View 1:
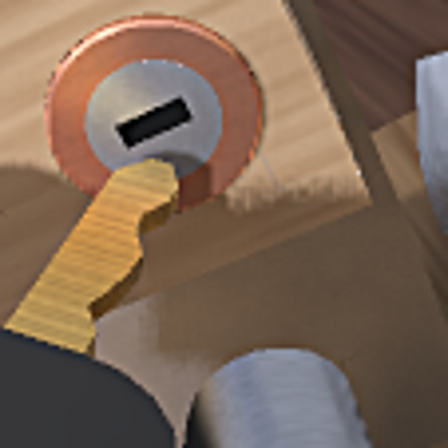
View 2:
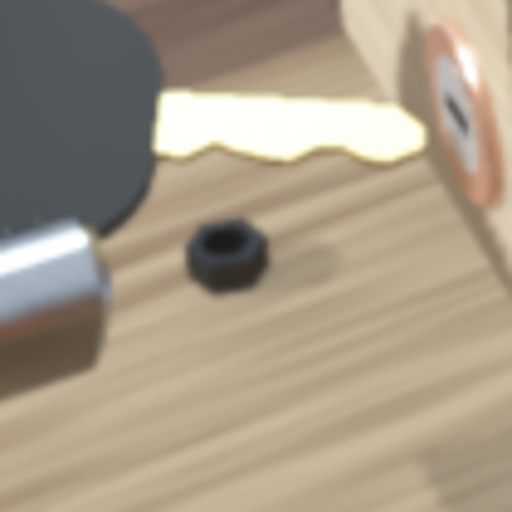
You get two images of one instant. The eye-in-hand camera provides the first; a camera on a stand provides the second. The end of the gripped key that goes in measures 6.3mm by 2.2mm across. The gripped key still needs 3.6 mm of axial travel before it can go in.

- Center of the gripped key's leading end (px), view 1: (160, 172)
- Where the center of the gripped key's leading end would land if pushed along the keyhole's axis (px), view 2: (456, 133)
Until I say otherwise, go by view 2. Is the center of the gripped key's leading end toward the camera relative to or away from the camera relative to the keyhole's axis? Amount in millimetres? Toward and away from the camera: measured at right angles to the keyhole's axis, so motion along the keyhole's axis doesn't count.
2 mm away
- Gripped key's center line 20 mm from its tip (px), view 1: (73, 305)
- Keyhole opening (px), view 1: (154, 122)
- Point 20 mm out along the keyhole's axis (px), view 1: (168, 242)
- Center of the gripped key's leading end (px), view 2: (422, 142)
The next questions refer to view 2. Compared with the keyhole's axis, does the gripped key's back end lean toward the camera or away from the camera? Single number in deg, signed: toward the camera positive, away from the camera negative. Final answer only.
-14
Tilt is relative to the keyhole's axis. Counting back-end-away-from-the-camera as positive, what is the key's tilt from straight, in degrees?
14 degrees
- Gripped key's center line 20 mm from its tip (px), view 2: (223, 131)
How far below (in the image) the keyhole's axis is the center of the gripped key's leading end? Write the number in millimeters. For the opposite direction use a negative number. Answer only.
2
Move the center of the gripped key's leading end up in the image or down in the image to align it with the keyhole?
Up
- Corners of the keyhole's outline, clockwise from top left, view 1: (114, 126), (181, 95), (193, 119), (127, 148)
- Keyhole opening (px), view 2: (457, 114)
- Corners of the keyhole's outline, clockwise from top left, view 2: (445, 87), (467, 120), (469, 142), (447, 108)
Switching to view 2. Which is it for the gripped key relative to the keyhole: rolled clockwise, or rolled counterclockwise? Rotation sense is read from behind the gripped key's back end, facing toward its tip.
Clockwise
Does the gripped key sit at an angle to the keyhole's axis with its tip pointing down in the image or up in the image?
Down
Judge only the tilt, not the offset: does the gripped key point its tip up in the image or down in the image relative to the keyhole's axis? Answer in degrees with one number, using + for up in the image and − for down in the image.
-18
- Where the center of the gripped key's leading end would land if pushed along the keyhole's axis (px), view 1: (158, 152)
